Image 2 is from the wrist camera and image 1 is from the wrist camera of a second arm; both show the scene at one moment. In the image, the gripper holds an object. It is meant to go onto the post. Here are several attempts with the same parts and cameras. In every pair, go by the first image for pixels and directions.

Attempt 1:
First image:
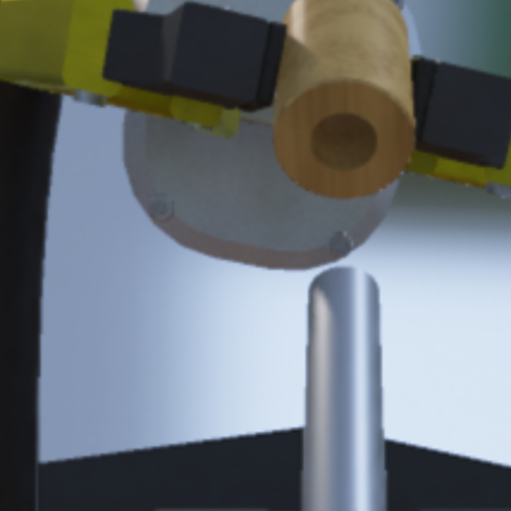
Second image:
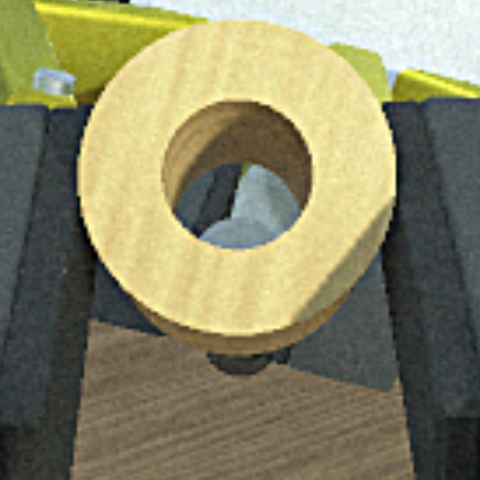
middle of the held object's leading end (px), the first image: [343, 142]
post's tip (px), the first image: [343, 294]
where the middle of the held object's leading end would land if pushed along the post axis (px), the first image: [343, 294]

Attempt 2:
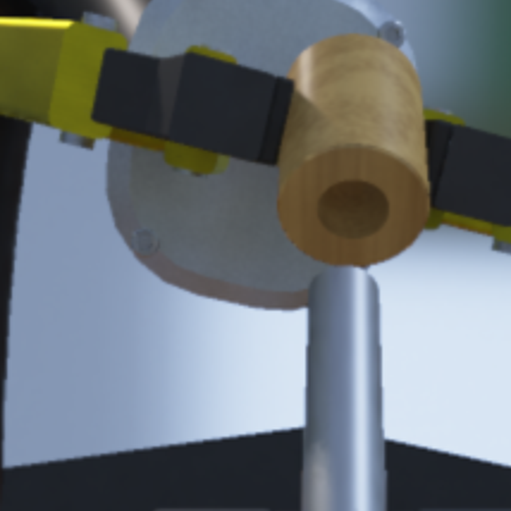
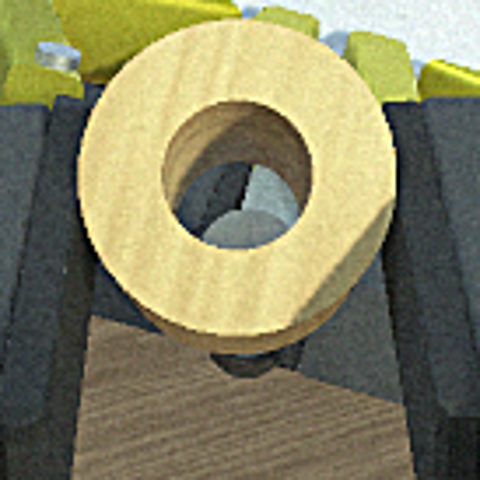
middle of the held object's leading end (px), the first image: [353, 209]
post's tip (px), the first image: [343, 294]
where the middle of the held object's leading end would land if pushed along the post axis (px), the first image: [353, 287]

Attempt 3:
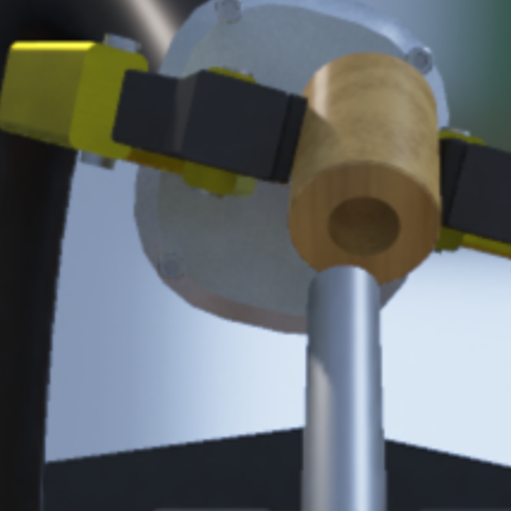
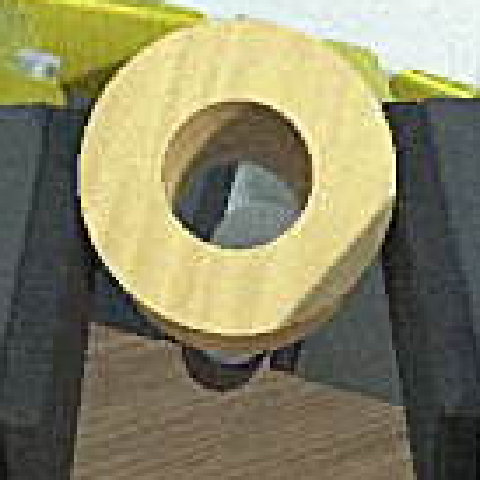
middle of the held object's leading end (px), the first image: [364, 226]
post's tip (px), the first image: [343, 294]
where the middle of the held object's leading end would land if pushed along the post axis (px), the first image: [365, 292]
